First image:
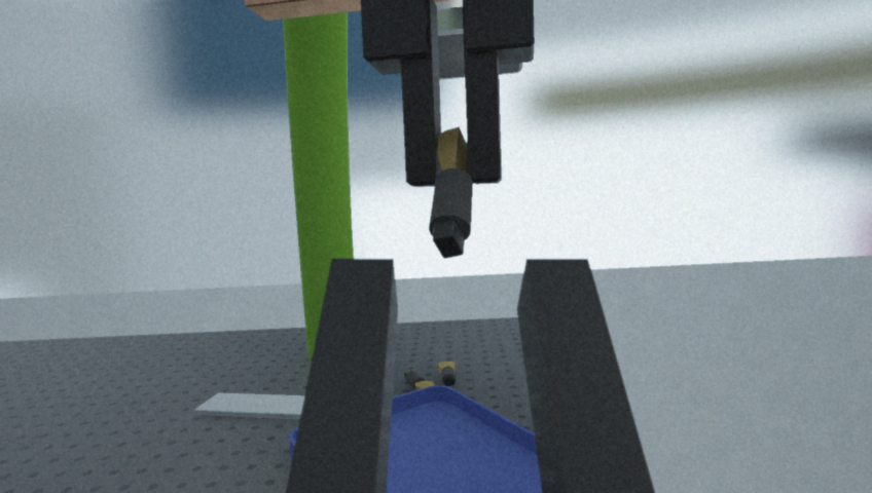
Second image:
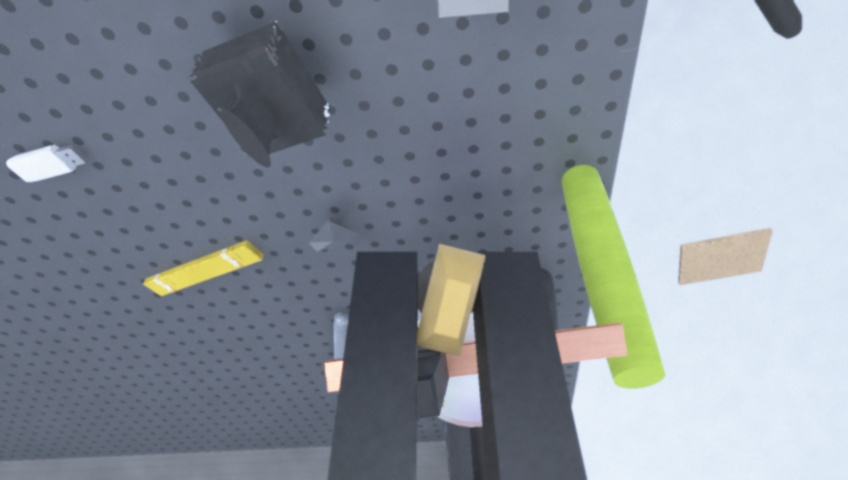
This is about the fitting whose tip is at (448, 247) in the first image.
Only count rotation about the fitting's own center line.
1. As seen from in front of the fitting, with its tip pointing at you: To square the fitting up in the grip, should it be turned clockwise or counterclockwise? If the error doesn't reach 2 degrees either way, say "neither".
clockwise
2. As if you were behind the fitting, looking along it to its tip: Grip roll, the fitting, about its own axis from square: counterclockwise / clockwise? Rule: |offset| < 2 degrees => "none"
clockwise
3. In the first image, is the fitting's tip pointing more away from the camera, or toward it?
toward
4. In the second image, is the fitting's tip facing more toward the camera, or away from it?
away
